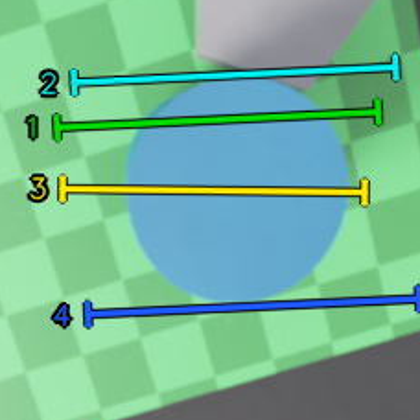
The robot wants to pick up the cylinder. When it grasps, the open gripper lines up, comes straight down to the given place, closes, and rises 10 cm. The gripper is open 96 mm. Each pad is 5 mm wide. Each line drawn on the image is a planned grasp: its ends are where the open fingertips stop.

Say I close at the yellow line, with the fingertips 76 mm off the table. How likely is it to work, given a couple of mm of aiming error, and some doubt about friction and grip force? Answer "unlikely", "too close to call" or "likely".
likely
